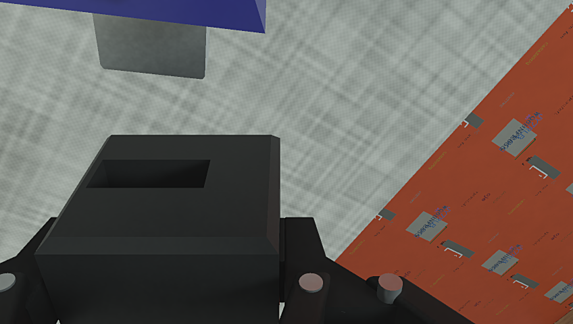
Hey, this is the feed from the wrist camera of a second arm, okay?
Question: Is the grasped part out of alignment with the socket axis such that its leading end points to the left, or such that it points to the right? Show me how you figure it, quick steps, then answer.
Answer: Leading end at (156, 63)
10 mm back along its center line: (154, 24)
If it were straight, that would be at (150, 19)
The difference has a component of 3.3 px to the right
At about 4.8 px/mm, that's 3.3 / 4.8 = 0.7 mm
Its rear end leans asin(0.7 / 10) = 4° that way, so its leading end points to the left
Answer: Left

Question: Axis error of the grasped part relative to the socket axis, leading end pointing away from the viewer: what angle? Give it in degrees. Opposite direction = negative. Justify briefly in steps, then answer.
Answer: If it were straight, the grasped part would be seen about 70° from end-on
It's seen about 55° from end-on
Its rear end leans 70 - 55 = 15° toward the viewer, so its leading end points away from the viewer
Answer: 15

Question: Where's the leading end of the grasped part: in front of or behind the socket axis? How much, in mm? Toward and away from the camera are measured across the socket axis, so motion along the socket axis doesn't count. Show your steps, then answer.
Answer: Leading end at (156, 63), socket at (150, 173)
Gap along the axis ≈ 21.2 mm
Pushed straight in, it lands at (168, 144)
Its miss has a component of 25.6 px away from the viewer
Scale that way ≈ 2.14 px/mm
Offset = 25.6 / 2.14 = 12.0 mm
Answer: 12.0 mm behind

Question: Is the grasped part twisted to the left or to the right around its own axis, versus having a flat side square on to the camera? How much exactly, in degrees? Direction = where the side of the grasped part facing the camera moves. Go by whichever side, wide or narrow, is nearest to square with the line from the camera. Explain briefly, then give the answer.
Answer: Across its leading end, its midline runs from (108, 58) to (204, 69)
Square to the camera, that would run from (107, 64) to (204, 63)
So it's rolled about 12° to the left
Answer: 12° left

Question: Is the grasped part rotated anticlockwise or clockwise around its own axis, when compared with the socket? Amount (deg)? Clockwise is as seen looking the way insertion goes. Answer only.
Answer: 1° anticlockwise

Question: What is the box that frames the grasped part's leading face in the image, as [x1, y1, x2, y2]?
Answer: [103, 48, 206, 79]

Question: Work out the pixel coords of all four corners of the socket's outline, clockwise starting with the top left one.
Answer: (102, 159), (210, 159), (203, 187), (85, 187)

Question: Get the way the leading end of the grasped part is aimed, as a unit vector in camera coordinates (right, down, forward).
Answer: [-0.14, 0.70, 0.70]

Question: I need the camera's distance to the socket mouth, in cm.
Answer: 11.3 cm

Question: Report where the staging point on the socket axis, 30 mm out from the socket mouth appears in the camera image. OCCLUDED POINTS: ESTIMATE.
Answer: (127, 44)

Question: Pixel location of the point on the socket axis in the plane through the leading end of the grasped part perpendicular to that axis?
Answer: (135, 87)

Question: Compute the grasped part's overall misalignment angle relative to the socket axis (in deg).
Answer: 15
